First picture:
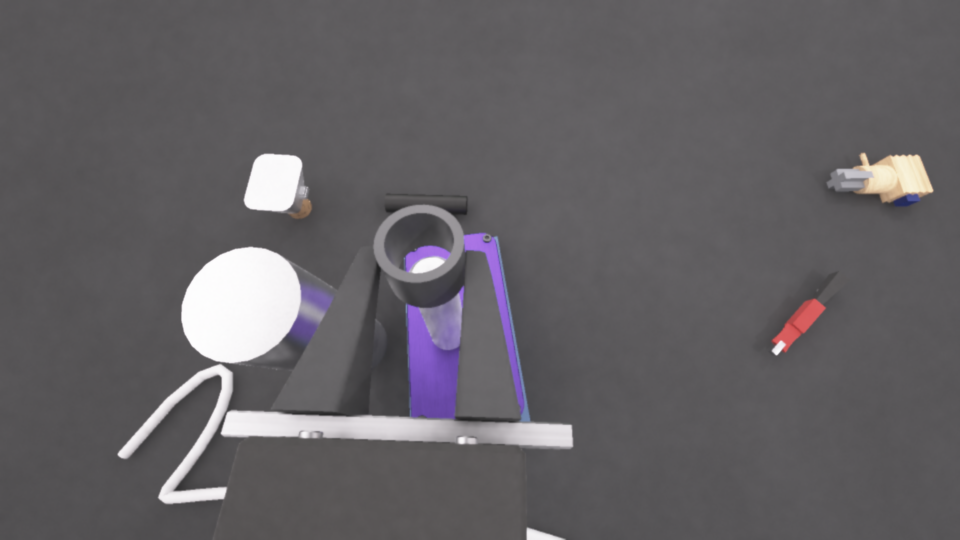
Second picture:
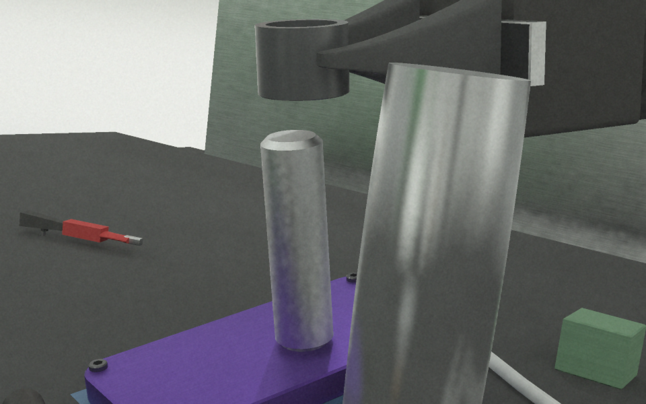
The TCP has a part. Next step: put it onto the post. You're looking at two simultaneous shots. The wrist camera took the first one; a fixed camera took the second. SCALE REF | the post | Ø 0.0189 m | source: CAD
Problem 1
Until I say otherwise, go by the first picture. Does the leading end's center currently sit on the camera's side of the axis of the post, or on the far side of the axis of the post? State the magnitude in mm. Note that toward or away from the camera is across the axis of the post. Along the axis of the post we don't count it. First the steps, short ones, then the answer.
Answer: The first picture: leading end at [428, 272], post at [431, 274]
The second picture: leading end at [303, 93], post at [291, 135]
Let g be the gap along the axis, d the offset away from the first picture's camera, and s the offset to the right in the first picture
s ≈ -0.8 mm
In the first picture it looks 1.0 mm out along the axis: 0.5 g + 0.87 d = 1.0
In the second picture it looks 12.6 mm out along the axis: 0.97 g - 0.17 d + 0.17 s = 12.6
Solving: g = 12.1 mm, d = -5.8 mm
Answer: 5.8 mm to the camera's side
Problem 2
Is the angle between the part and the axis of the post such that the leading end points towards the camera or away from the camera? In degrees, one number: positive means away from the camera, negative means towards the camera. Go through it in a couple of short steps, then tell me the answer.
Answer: If it were straight, the part would be seen about 30° from end-on
It's seen about 28° from end-on
Its rear end leans 30 - 28 = 2° towards the camera, so its leading end points away from the camera
Answer: 2
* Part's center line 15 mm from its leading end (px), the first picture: [421, 250]
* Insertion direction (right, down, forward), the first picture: [0.03, 0.47, 0.88]
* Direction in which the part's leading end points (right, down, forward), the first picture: [0.01, 0.44, 0.90]
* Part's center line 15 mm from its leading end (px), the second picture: [302, 42]
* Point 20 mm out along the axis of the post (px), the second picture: [286, 70]
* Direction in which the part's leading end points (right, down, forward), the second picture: [0.03, 0.96, 0.28]
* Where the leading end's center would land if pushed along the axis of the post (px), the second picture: [306, 132]
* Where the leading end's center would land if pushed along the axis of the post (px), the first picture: [432, 287]
